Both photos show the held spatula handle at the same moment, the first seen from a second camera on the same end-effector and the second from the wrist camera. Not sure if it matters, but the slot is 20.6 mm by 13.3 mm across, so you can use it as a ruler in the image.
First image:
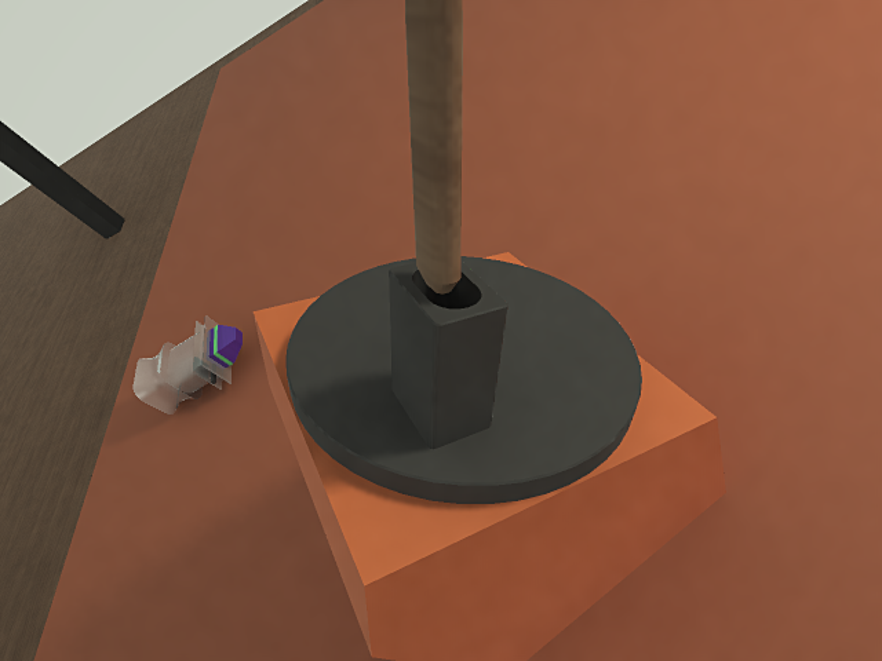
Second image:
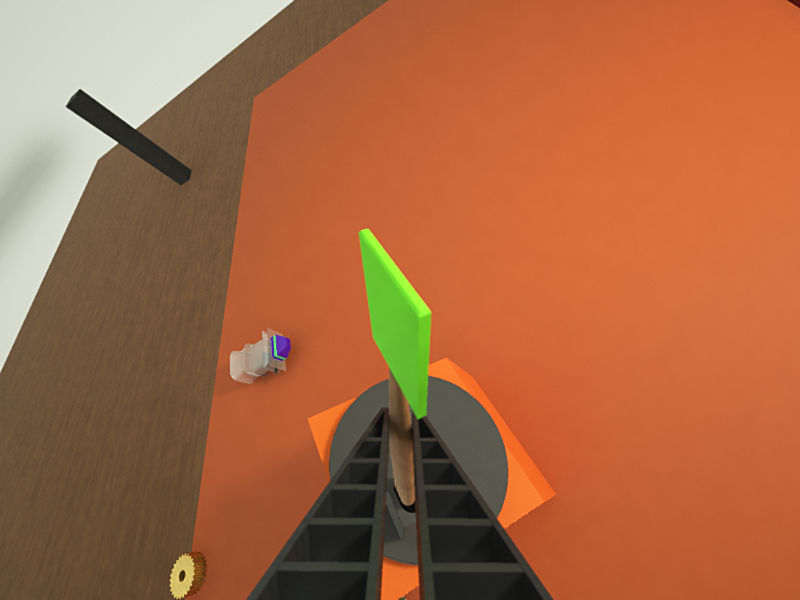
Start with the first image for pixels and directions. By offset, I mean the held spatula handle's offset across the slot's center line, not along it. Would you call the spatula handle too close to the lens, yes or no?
Yes
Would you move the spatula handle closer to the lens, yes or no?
No
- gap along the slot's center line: 1 mm
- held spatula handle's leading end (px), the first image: (438, 285)
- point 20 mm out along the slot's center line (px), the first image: (450, 208)
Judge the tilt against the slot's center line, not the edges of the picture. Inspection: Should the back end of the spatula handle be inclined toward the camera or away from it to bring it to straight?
The back end should be inclined 3.3° toward the camera.
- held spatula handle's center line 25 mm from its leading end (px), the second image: (403, 475)
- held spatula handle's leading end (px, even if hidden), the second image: (404, 492)
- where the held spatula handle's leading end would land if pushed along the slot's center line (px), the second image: (404, 492)
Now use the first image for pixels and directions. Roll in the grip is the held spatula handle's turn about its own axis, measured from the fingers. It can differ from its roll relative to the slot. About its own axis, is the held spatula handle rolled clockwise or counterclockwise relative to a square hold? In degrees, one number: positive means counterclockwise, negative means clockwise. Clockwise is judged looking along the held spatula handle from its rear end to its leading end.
25.9
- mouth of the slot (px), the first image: (446, 285)
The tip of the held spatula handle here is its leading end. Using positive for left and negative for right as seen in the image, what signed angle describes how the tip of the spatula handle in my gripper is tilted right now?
-3.1°
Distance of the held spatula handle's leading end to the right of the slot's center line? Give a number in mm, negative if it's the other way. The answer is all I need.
-2
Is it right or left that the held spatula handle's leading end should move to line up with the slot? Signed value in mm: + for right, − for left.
2
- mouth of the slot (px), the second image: (408, 490)
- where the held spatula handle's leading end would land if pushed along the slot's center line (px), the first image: (438, 287)
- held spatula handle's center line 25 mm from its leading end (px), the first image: (436, 182)
